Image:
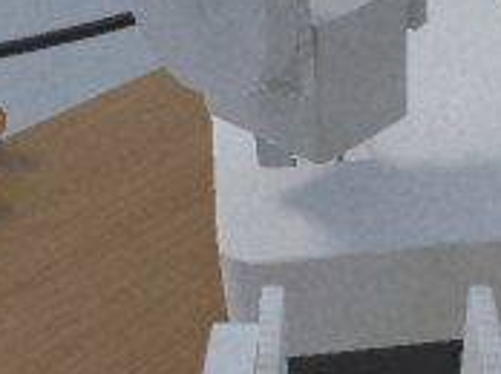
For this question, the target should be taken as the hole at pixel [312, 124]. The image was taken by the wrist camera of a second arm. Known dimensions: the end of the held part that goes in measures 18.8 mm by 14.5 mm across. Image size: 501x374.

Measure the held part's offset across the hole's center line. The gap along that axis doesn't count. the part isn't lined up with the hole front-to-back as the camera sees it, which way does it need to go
back, away from the camera

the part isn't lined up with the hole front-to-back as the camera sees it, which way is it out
forward, toward the camera

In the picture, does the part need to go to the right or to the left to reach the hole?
It needs to go to the right.

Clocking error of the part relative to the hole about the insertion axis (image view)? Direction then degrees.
CCW 40.1 deg

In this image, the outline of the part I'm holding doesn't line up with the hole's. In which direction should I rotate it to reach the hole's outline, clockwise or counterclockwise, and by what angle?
Clockwise, 40.1°.
